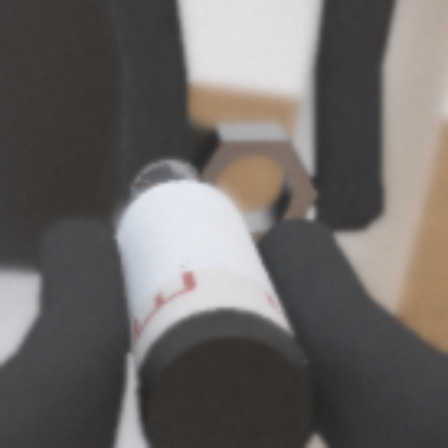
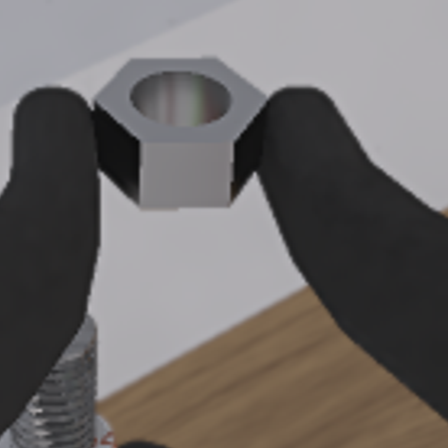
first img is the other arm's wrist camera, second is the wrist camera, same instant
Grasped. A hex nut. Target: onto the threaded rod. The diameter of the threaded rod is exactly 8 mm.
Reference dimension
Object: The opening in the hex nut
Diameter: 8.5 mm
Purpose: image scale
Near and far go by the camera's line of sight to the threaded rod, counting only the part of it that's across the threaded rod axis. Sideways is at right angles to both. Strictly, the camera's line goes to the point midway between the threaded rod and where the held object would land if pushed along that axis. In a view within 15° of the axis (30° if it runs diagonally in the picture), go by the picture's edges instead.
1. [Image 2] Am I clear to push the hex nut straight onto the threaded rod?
No. Move the hex nut 10.2 mm left and 4.8 mm closer to the camera. Then push it straight on.
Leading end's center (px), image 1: (253, 194)
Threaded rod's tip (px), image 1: (168, 197)
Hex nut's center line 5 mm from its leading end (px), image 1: (247, 181)
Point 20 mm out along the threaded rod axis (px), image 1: (154, 146)
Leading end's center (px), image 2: (177, 164)
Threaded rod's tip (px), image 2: (53, 327)
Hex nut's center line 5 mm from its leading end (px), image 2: (179, 116)
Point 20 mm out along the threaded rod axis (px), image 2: (54, 139)
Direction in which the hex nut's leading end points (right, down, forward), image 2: [-0.01, 0.87, 0.49]
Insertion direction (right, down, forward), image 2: [-0.01, 0.87, 0.49]
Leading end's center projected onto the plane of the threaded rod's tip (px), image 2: (169, 296)
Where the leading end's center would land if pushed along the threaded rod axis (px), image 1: (273, 236)
